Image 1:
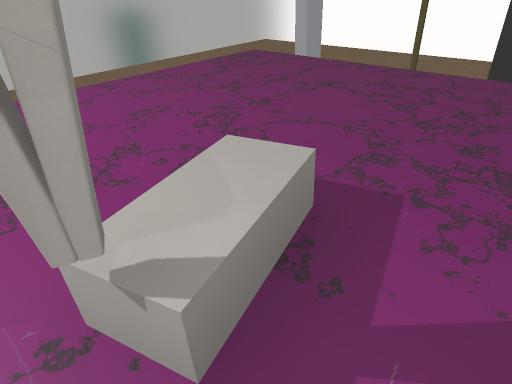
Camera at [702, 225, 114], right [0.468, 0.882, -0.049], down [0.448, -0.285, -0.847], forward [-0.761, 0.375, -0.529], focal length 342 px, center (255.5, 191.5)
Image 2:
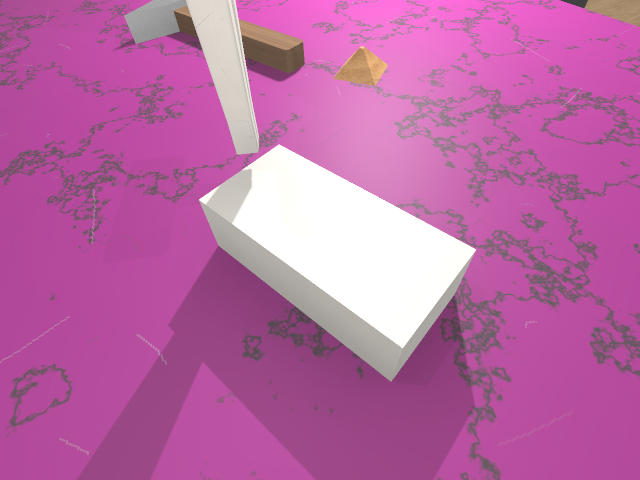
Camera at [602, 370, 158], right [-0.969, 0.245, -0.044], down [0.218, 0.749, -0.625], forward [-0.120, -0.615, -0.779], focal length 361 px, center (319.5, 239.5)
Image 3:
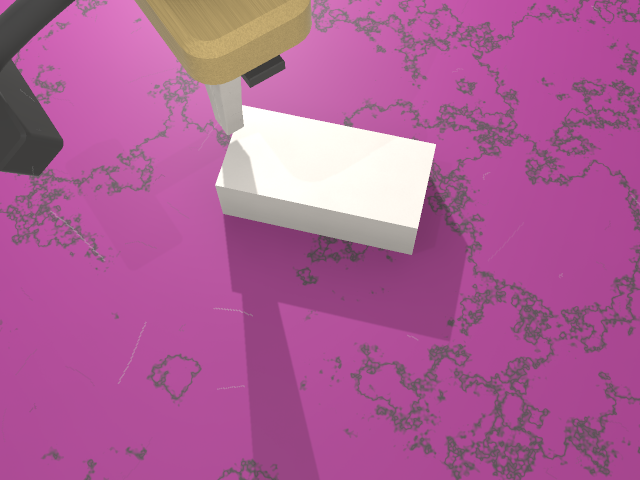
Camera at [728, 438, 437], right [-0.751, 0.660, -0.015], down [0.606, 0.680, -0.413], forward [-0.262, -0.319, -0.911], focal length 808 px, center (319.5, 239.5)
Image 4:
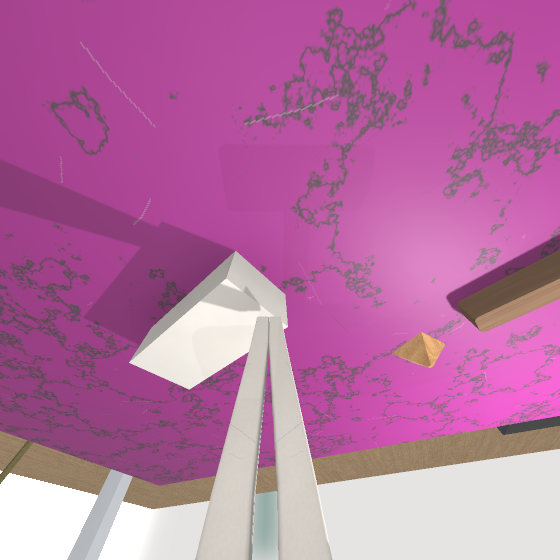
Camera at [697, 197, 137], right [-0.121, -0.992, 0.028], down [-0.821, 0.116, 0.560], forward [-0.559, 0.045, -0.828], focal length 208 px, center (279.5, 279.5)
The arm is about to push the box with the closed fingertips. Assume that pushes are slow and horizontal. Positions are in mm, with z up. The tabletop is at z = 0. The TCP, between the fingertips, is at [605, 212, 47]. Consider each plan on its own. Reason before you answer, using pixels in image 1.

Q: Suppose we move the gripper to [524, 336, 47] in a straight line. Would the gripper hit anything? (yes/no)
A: Path of the gripper's tip: [79, 250] to [283, 104]
Height above the table: 47 mm to 47 mm
Nothing is in the way.
Answer: no

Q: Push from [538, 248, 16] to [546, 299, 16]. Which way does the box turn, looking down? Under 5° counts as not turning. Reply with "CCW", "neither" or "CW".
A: Center of mass: [216, 224]
Path: [160, 199] to [251, 179]
Looking along the push, its line passes 37 mm left of the center of mass.
Pushing on the left turns it clockwise.
Answer: CW
